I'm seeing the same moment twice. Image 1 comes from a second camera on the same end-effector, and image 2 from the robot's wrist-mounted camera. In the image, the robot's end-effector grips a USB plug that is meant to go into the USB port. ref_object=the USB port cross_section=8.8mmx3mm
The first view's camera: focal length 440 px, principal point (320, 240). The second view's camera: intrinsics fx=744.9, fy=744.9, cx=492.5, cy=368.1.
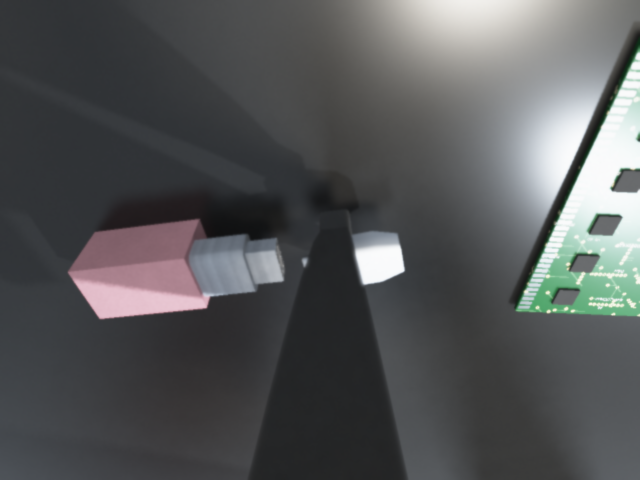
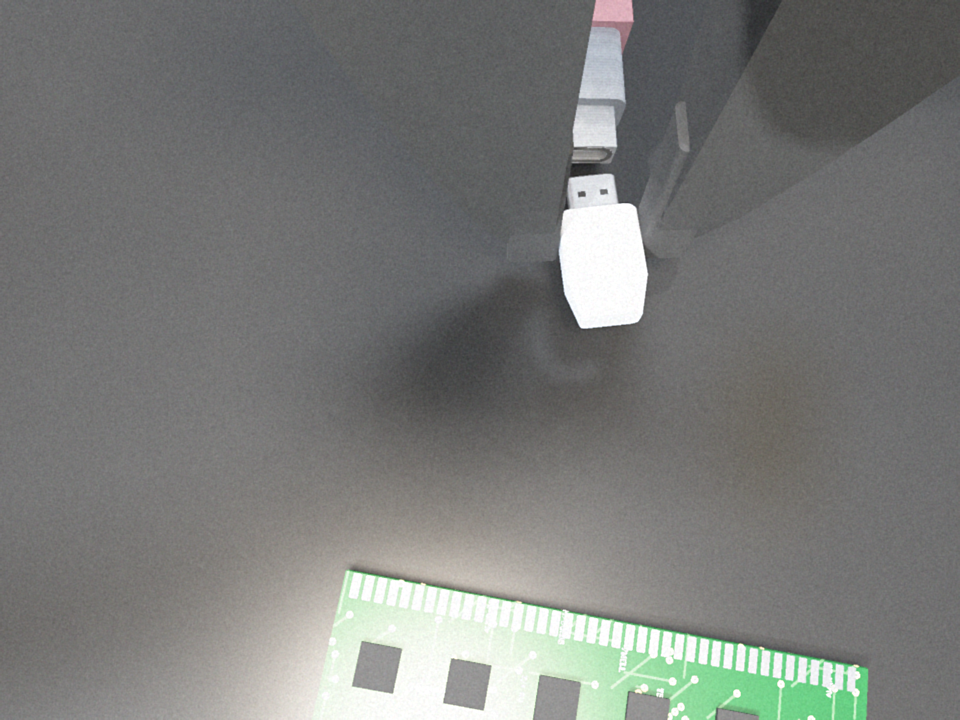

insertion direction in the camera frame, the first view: [-0.99, 0.11, 0.11]
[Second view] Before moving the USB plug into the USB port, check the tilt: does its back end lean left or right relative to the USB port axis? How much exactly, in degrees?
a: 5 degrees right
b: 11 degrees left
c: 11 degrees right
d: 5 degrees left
a
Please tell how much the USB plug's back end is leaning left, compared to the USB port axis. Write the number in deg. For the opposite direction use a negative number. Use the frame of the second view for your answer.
-5
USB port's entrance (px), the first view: (280, 259)
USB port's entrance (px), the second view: (581, 154)
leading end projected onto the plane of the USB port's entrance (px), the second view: (586, 139)
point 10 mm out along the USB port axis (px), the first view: (316, 255)
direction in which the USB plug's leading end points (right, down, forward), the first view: [-0.97, 0.18, 0.16]
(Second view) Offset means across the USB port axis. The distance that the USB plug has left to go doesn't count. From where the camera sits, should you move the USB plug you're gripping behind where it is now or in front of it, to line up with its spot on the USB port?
Behind
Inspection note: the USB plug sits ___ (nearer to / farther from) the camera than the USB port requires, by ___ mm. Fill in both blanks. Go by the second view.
Nearer to, 4.6 mm
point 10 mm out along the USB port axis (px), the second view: (585, 206)
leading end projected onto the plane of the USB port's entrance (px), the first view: (278, 271)
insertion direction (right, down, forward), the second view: [-0.02, -0.97, 0.26]
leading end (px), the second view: (589, 178)
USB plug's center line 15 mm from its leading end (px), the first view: (362, 258)
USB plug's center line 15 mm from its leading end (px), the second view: (601, 261)
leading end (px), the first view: (305, 268)
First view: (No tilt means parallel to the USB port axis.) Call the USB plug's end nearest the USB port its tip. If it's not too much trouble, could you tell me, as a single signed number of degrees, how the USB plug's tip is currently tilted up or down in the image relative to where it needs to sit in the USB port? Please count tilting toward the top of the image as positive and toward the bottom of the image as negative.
-4°
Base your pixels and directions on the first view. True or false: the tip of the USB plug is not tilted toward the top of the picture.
True
